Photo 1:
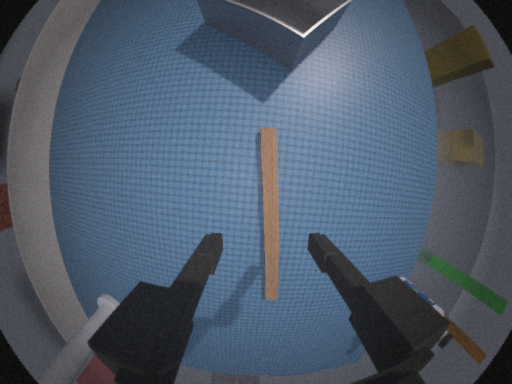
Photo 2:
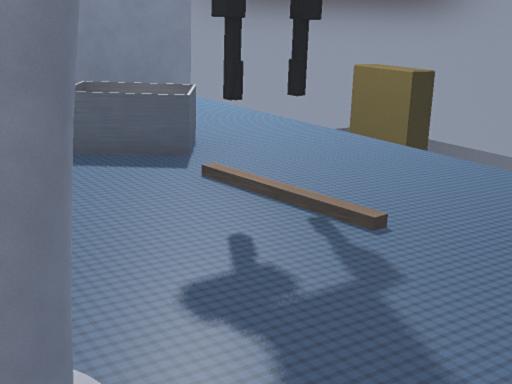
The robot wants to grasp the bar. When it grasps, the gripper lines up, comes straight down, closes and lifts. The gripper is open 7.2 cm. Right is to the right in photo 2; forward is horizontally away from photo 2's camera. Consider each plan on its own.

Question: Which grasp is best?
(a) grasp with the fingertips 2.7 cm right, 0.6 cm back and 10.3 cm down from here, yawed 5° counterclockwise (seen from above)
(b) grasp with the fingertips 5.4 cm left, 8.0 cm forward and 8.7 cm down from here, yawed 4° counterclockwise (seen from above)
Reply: (a)

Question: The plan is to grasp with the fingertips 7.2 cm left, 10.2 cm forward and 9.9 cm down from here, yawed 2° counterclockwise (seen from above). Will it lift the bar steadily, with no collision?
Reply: No
